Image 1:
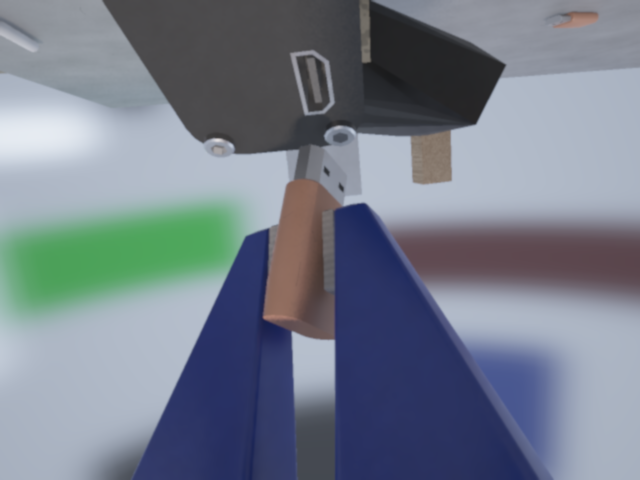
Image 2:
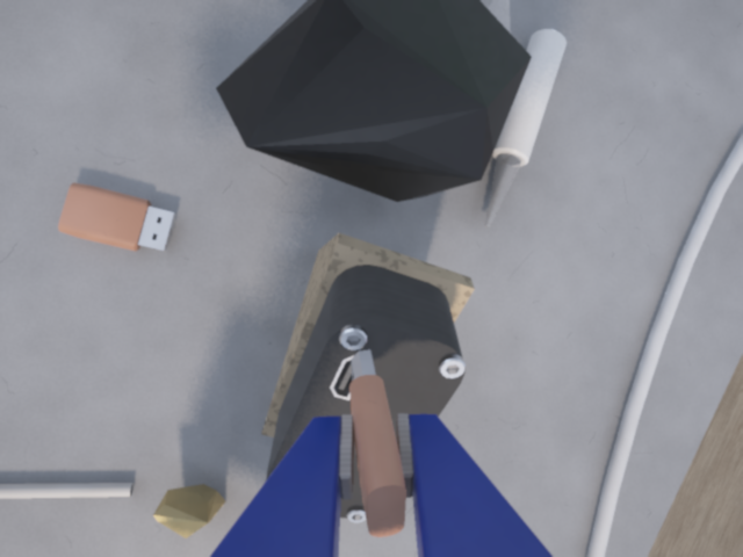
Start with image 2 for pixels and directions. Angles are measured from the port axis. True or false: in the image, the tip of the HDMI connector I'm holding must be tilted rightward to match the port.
True
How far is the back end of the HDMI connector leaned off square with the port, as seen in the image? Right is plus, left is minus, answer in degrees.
8°
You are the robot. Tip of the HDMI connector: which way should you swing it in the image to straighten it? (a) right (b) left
a
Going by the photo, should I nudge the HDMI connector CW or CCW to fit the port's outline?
Nudge it 23° CW.
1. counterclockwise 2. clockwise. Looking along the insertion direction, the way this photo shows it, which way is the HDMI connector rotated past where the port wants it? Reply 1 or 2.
1
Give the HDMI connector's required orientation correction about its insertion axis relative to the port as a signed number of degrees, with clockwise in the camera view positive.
23°
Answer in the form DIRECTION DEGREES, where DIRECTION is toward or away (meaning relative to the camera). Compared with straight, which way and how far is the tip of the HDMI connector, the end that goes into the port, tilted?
toward 4
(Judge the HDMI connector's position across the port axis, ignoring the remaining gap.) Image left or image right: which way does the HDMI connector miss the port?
Image right
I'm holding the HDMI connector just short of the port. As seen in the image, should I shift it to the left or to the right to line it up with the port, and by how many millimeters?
To the left, 3 mm
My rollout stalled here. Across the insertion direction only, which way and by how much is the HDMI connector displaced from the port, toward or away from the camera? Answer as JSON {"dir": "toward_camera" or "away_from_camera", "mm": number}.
{"dir": "toward_camera", "mm": 11}
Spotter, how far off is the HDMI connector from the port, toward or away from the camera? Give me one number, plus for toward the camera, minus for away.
+11 mm
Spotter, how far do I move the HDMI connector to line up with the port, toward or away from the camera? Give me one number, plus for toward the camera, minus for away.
-11 mm
